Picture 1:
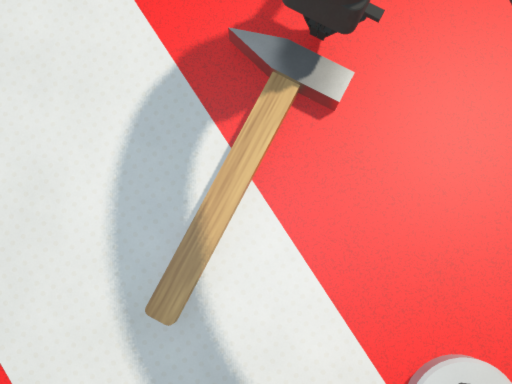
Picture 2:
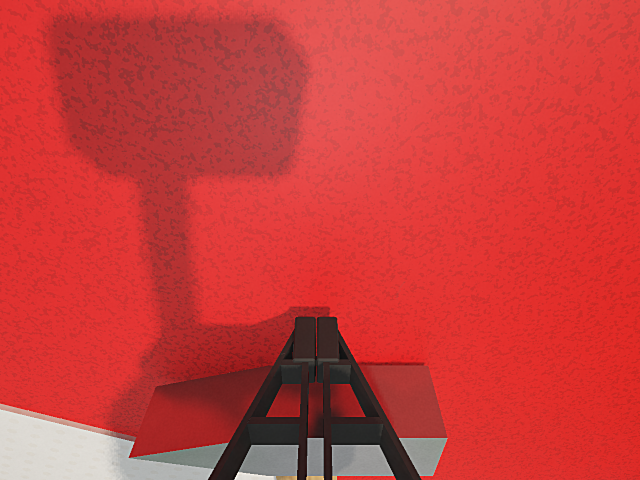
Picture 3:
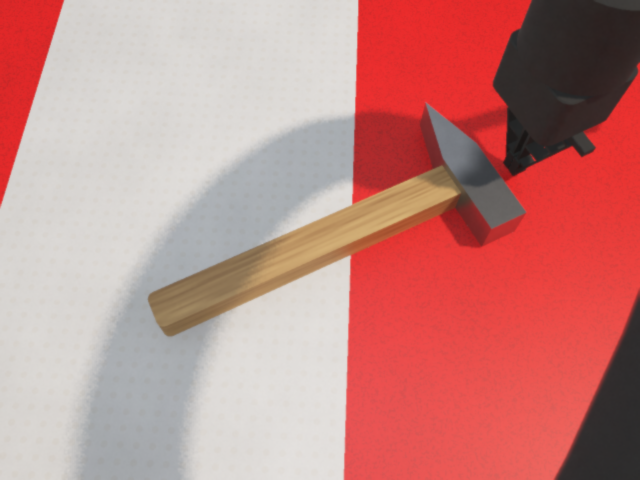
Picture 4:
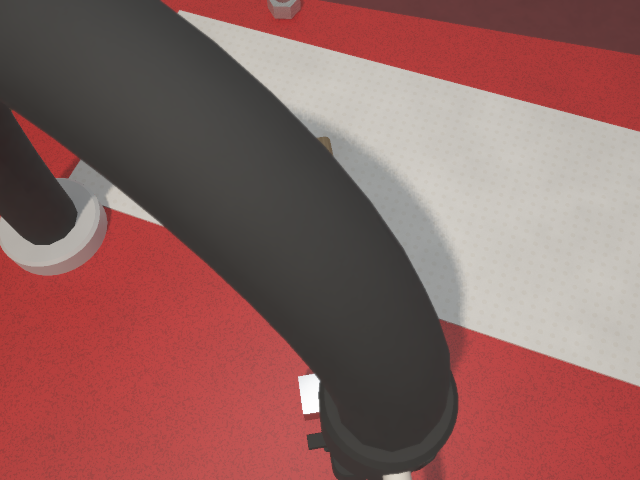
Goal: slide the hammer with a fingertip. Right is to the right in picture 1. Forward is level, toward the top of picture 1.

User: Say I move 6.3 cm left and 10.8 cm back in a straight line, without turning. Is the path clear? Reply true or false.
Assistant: false
